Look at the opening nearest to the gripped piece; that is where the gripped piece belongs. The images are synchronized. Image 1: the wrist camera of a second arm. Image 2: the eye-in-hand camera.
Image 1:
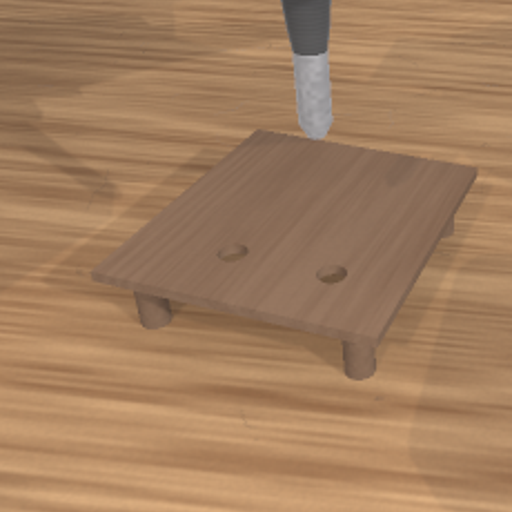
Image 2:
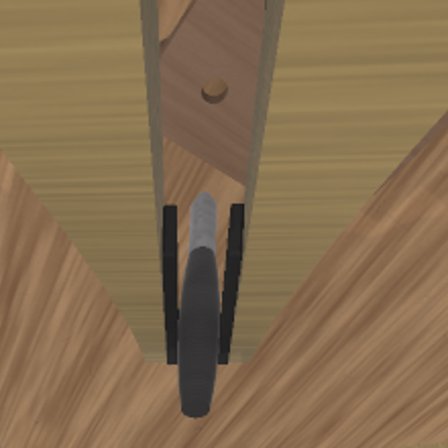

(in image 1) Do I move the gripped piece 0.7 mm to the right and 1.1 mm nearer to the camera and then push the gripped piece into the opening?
Not yet. That move goes the wrong way. Move the gripped piece 0.7 mm to the right and 1.1 mm further from the camera. Then slide it straight in.
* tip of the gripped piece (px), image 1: (316, 135)
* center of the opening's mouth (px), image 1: (331, 274)
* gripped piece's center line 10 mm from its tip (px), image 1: (311, 68)
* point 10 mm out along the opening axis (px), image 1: (327, 220)
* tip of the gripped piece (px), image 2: (204, 197)
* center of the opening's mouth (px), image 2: (214, 90)
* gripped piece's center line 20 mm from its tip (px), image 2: (200, 293)
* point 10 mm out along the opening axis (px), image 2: (212, 133)
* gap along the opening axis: 25.0 mm
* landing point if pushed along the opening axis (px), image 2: (208, 86)
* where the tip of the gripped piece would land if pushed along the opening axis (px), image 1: (327, 278)
